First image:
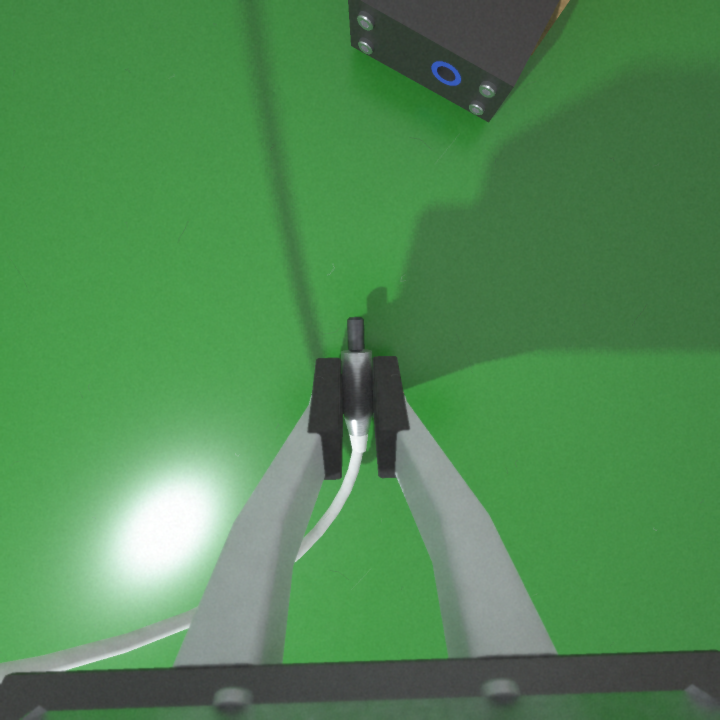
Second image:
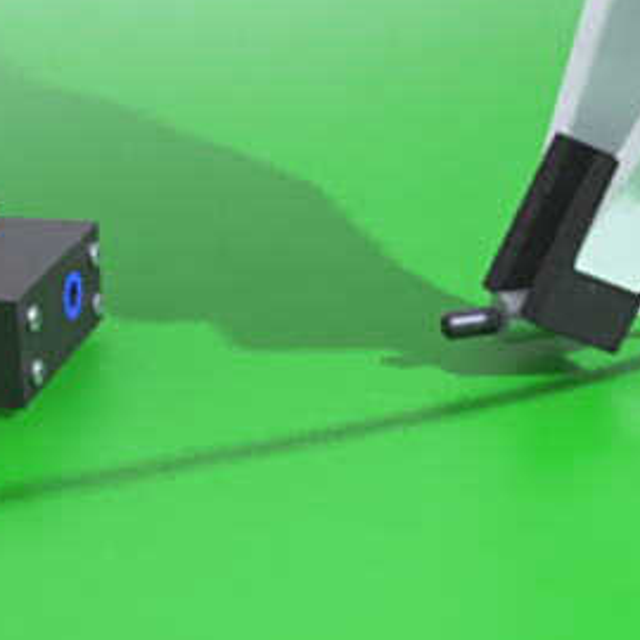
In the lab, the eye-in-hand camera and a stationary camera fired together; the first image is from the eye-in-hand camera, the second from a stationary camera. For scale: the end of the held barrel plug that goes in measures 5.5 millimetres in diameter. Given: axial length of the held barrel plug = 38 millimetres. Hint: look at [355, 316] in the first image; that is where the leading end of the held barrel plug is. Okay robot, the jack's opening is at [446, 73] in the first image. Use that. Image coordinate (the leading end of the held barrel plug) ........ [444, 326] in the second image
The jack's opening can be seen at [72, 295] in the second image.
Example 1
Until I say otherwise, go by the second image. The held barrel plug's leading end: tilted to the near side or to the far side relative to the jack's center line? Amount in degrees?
Near side, 27.0°
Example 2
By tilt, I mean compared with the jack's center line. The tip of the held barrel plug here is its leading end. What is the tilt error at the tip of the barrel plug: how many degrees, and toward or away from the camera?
27.0° toward the camera
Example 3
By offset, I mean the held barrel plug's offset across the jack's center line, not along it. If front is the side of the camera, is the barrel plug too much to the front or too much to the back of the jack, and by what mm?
Too much to the back, 9.3 mm.
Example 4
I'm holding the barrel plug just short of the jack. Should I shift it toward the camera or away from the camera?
I should shift it toward the camera.
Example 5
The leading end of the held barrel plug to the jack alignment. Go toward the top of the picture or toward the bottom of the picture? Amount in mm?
Up, 1.3 mm
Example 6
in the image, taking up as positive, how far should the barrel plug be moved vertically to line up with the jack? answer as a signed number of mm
+1.3 mm
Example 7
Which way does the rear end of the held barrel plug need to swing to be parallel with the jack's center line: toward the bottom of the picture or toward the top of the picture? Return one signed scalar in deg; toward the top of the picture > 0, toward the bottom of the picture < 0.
-10.5
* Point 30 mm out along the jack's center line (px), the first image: [395, 176]
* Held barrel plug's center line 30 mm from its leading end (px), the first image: [358, 408]
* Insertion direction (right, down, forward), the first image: [0.46, -0.88, -0.15]
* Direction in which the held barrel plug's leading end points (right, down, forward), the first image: [-0.03, -0.99, -0.15]
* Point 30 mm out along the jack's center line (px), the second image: [220, 304]
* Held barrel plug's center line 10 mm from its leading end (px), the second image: [493, 319]
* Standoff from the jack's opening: 71.7 mm
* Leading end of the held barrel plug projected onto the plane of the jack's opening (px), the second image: [87, 303]
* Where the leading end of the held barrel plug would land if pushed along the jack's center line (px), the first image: [467, 96]
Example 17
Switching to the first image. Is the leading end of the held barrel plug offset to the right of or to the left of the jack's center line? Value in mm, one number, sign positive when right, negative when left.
+8.4
